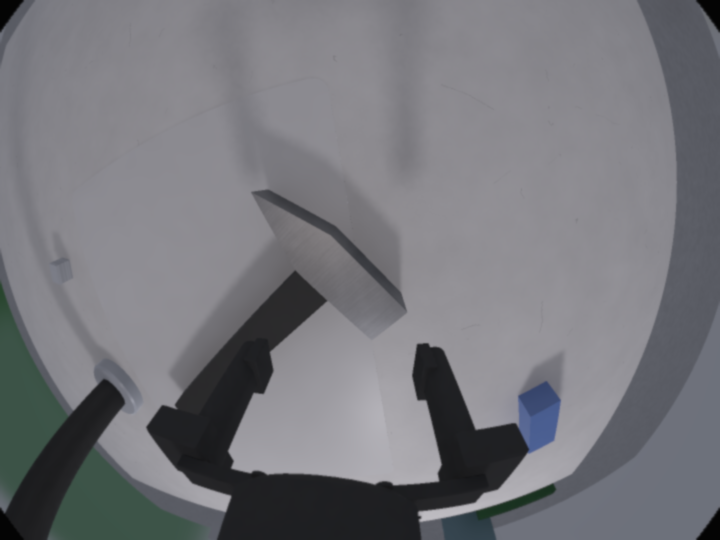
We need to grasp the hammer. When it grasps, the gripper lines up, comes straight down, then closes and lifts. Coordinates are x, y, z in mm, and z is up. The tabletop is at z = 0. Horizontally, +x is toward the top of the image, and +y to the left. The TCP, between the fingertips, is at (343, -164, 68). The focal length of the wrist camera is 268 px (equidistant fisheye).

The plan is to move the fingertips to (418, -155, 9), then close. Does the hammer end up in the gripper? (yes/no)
no

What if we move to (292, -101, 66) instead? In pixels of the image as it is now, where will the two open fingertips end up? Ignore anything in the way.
(205, 400) and (307, 416)

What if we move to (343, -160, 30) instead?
(281, 321) and (398, 324)

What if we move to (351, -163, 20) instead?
(288, 303) and (402, 306)

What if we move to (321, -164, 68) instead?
(278, 384) and (410, 389)
